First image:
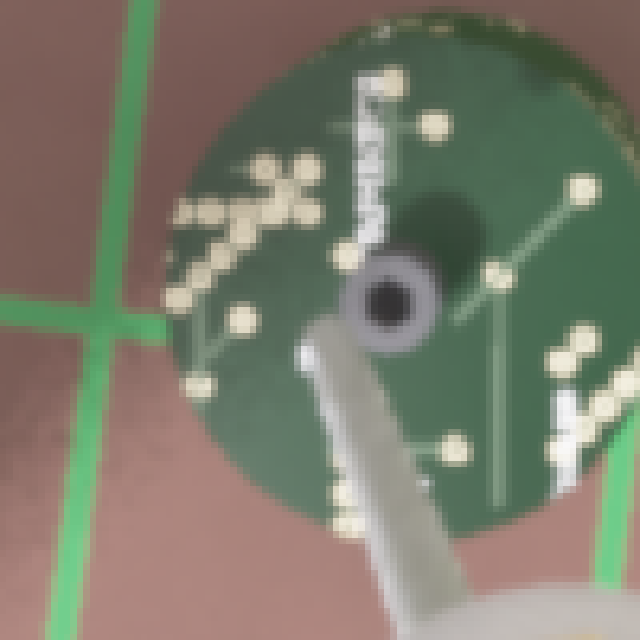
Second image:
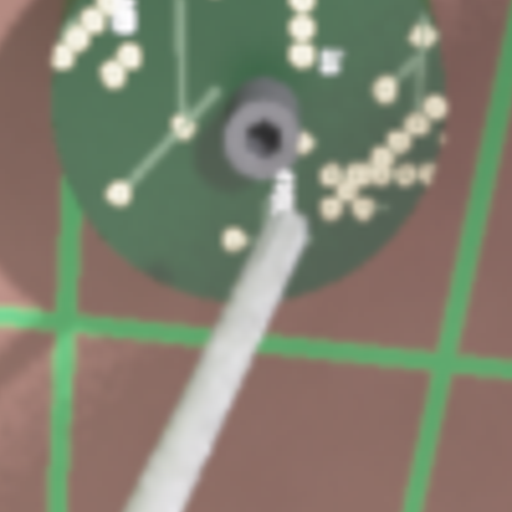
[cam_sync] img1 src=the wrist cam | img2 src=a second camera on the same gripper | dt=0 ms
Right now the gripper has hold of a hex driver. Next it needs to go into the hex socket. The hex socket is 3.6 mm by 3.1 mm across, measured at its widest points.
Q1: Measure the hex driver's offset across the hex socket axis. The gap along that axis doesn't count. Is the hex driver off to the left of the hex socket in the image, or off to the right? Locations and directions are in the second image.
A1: It's off to the right.
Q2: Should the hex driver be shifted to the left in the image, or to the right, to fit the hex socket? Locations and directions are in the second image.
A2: It should be shifted to the left.
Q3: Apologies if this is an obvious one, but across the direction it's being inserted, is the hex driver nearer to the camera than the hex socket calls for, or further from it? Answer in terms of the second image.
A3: further
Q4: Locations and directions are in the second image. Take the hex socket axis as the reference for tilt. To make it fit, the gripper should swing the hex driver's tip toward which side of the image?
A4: Left
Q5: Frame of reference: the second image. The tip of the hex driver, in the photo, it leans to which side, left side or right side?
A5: right
